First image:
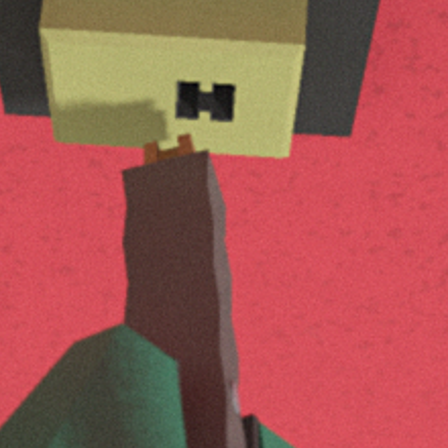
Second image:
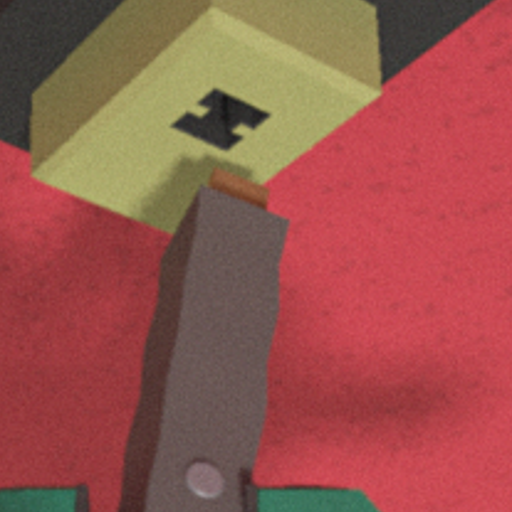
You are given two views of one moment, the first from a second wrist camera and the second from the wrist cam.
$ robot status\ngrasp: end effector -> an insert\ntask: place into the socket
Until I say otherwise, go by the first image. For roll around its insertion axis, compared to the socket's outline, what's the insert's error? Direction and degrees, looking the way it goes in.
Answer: Counterclockwise 16°
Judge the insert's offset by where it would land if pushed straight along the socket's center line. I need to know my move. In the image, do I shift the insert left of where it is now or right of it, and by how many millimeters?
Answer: Right of it, 2.7 mm
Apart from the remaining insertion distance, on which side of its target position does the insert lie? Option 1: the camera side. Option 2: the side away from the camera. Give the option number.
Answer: 2
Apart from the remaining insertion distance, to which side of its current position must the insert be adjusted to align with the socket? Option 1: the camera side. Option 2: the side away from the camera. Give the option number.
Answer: 1
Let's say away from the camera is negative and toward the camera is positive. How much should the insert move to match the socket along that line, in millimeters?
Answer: +3.3 mm
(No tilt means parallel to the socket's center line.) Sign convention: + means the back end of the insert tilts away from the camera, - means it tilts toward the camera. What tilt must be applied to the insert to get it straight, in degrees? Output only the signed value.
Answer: +15
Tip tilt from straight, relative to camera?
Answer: 15° away from the camera.
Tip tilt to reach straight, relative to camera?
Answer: 15° toward the camera.
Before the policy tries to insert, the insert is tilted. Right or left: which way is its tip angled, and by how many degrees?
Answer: Left, 6 degrees
